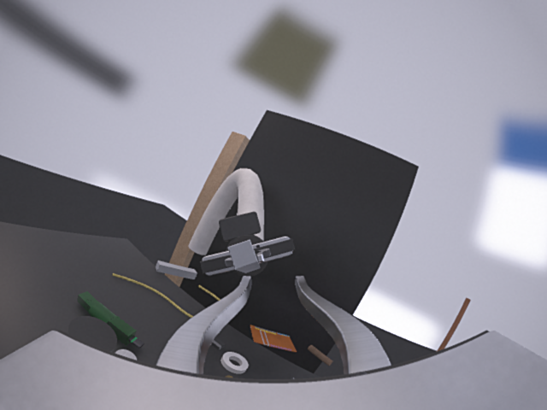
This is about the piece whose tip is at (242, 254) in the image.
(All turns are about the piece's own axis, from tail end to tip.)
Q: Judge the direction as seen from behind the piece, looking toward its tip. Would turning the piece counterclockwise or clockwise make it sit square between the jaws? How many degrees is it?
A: 4° counterclockwise

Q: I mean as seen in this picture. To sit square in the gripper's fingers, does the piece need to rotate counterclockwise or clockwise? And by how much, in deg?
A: 4° clockwise
